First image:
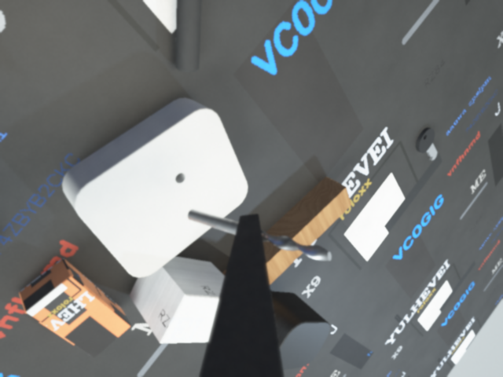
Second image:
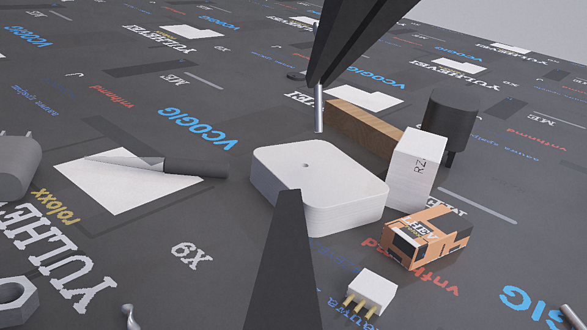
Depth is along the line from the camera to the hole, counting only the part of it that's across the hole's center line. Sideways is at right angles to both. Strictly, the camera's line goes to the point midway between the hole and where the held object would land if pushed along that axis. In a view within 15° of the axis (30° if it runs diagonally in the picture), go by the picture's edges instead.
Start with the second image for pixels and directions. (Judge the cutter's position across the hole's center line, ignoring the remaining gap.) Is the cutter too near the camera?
Yes

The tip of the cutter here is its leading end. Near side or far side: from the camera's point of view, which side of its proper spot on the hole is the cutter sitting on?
Near side

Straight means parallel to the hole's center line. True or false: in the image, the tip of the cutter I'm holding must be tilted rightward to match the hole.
False

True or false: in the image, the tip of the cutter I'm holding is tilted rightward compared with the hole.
True

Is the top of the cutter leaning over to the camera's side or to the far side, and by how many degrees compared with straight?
To the far side, 17 degrees.

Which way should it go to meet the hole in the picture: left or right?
Left

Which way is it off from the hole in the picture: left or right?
Right
